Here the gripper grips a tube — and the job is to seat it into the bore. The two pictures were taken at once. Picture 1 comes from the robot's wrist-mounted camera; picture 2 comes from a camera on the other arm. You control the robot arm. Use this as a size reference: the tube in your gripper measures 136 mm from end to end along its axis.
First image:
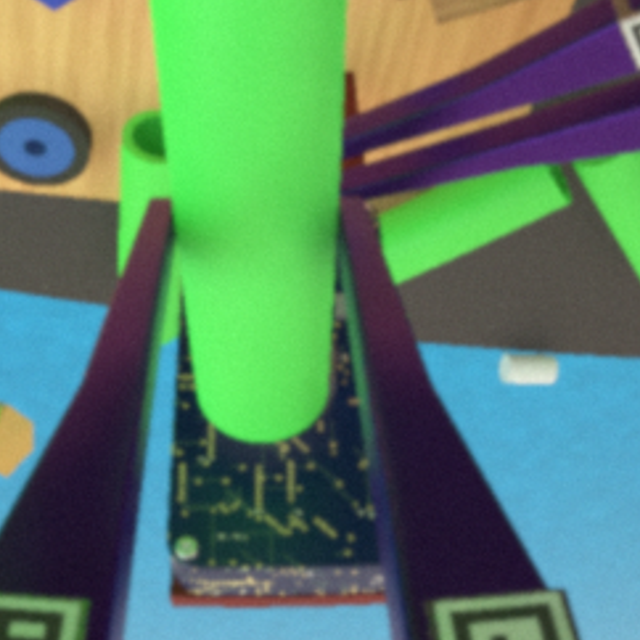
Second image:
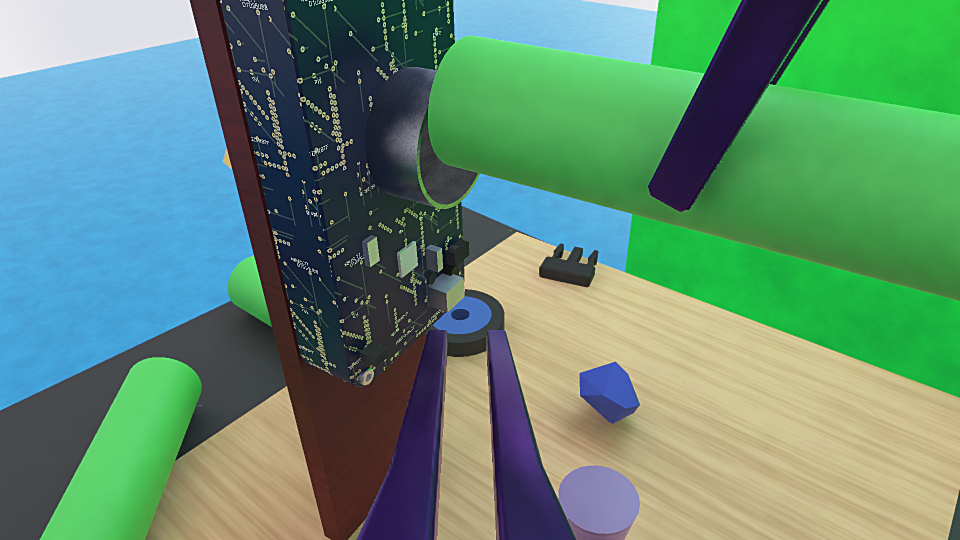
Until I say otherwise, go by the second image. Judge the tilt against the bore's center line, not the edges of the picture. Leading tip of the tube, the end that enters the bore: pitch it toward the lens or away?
Away

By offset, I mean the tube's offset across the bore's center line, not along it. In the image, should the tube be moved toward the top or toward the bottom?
Bottom

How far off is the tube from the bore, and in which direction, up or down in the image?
11 mm up

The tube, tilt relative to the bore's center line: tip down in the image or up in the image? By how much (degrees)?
1° up

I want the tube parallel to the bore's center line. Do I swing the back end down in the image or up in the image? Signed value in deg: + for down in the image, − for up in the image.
-1

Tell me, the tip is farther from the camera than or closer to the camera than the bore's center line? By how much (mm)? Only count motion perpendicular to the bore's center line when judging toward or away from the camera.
3 mm closer
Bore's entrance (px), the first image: (269, 353)
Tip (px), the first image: (262, 386)
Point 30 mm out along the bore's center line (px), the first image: (269, 286)
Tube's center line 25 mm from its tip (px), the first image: (260, 329)
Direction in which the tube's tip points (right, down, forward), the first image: [0.01, 0.77, 0.64]
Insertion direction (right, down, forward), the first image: [-0.01, 0.75, 0.67]
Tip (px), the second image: (463, 102)
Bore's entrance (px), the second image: (456, 143)
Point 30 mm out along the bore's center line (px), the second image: (556, 166)
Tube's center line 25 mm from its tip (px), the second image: (549, 121)
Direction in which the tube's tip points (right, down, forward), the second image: [-0.86, -0.29, 0.42]
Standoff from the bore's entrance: 2 mm
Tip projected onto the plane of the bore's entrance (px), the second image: (458, 101)
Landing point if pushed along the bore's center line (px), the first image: (262, 389)
